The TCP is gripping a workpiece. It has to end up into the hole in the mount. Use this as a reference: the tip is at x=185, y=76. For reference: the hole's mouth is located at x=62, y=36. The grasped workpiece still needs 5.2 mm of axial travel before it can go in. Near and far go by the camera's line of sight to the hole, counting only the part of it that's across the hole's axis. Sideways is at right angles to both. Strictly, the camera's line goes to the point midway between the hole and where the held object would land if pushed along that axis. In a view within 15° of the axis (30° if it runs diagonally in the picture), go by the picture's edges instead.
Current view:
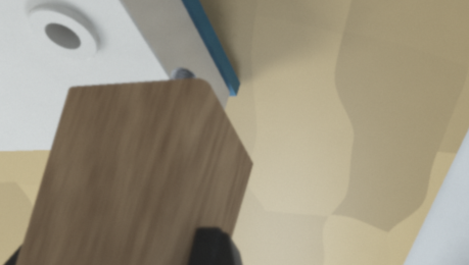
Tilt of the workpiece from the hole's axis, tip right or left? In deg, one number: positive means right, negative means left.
-3
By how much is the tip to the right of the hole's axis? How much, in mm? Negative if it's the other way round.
26
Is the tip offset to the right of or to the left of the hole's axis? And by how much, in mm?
26 mm right
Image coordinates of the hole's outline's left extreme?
x=44, y=27
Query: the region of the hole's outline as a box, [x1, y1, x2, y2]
[44, 22, 80, 49]
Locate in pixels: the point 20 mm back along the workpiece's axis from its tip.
x=166, y=141
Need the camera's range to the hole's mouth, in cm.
15.6 cm
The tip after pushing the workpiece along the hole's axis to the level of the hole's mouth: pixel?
x=190, y=60
